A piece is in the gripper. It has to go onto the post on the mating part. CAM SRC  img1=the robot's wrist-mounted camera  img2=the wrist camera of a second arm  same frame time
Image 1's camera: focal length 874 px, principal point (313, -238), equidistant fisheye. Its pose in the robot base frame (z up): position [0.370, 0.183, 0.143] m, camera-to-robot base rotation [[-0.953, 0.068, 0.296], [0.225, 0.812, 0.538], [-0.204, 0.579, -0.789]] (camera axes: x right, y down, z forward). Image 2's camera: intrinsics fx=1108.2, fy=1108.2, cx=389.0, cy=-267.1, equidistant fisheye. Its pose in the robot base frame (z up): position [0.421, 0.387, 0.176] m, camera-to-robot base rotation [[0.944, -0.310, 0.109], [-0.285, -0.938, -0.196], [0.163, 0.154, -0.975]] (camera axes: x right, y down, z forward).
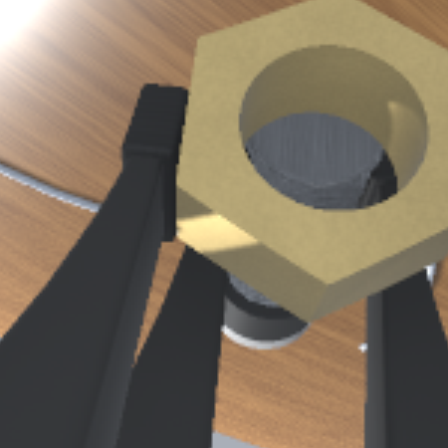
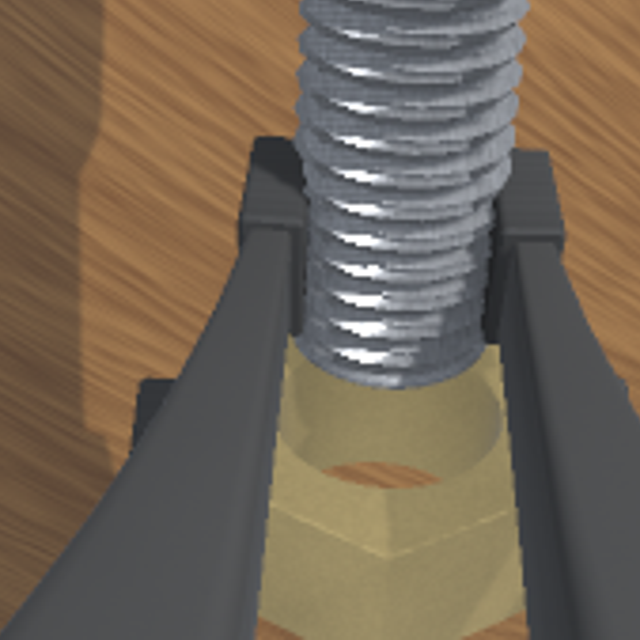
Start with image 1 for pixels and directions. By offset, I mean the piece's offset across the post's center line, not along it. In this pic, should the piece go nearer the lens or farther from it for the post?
Farther

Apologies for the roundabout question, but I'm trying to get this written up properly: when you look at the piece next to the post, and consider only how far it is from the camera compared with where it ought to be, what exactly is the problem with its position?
It's too close to the camera

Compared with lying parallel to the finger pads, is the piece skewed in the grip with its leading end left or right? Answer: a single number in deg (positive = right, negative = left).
-3

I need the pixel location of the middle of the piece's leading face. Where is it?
(315, 183)

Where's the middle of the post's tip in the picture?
(317, 117)

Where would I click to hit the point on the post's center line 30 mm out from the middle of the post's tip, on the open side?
(346, 17)

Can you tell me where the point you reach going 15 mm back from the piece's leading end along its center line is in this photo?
(329, 141)

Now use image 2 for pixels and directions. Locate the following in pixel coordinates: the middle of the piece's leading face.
(387, 411)

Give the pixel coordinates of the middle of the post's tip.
(389, 332)

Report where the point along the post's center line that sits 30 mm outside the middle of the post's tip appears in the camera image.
(374, 505)

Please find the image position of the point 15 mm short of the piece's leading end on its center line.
(380, 500)

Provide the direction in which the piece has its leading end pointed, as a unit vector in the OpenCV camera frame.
[0.06, -0.99, -0.12]

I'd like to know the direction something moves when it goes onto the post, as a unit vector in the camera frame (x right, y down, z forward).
[0.06, -0.99, -0.10]

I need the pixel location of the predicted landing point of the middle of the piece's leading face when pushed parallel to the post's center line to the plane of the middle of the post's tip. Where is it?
(389, 398)

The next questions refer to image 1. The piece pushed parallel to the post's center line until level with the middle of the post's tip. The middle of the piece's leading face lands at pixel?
(314, 188)
